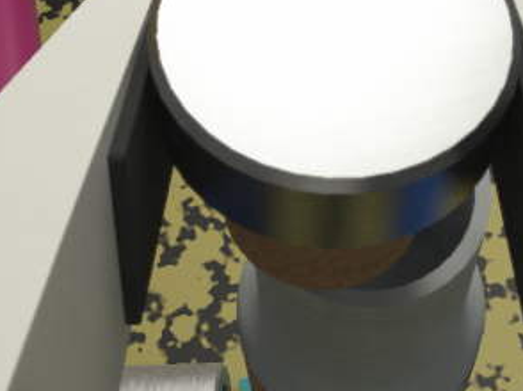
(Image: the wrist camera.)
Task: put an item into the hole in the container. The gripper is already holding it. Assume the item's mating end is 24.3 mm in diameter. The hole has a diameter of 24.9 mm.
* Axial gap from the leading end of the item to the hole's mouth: 4 mm
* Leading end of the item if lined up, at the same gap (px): (368, 172)
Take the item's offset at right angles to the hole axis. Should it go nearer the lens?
No
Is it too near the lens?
Yes
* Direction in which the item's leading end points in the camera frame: [-0.05, 0.62, 0.78]
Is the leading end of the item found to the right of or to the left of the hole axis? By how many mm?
Left, 5 mm
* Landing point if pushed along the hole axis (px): (322, 211)
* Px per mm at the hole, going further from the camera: 7.9
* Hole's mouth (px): (367, 186)
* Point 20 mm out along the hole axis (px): (372, 104)
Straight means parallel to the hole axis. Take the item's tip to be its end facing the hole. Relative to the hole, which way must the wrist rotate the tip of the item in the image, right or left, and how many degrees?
Right, 3 degrees
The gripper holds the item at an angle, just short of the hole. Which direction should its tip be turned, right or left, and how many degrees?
Right, 3 degrees
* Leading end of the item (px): (322, 197)
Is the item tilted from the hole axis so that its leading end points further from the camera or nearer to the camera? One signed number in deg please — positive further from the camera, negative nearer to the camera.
-6
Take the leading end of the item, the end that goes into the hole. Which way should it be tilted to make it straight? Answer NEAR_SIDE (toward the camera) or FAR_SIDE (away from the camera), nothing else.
FAR_SIDE
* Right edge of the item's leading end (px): (420, 202)
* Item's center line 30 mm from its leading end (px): (335, 35)
